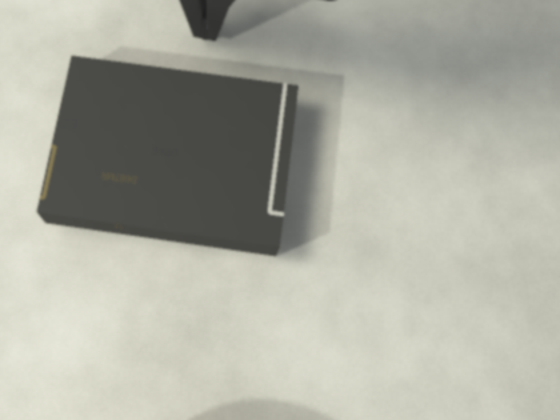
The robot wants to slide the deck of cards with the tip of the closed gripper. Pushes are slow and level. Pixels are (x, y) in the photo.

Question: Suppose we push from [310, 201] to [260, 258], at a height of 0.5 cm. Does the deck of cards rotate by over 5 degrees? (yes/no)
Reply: yes
